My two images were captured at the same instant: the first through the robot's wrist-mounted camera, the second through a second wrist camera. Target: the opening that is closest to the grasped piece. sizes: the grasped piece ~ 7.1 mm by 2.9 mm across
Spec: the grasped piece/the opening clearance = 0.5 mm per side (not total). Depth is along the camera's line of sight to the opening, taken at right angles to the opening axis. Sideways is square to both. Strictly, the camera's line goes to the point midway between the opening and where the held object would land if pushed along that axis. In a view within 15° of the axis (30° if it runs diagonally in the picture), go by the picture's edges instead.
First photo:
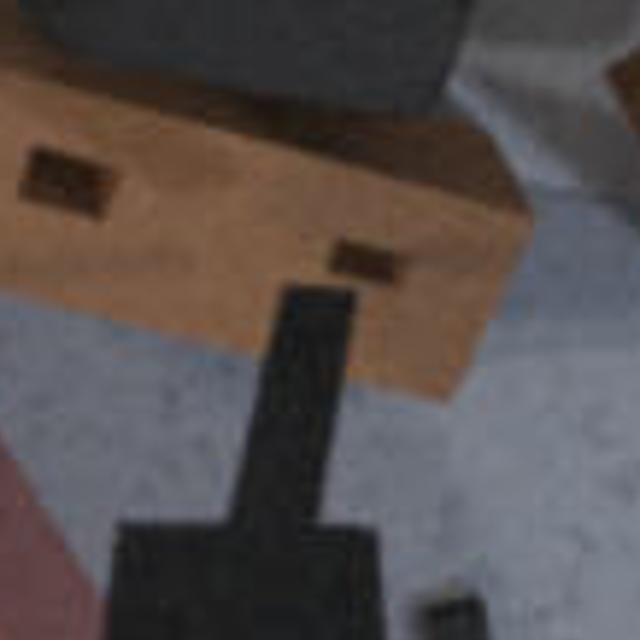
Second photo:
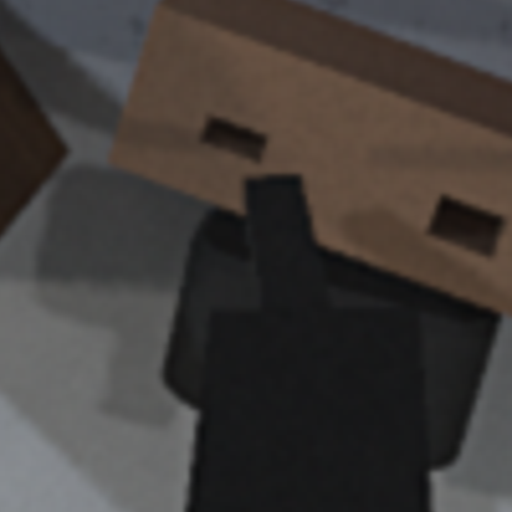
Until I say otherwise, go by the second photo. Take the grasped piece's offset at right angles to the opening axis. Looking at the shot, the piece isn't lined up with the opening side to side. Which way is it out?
Right
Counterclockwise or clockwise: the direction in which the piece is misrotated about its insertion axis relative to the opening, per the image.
counterclockwise
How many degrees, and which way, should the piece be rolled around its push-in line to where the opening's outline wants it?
19° clockwise.
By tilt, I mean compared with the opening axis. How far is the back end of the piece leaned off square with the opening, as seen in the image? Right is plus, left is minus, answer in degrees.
14°
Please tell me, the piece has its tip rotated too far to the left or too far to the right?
Too far to the left.
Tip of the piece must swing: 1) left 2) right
2
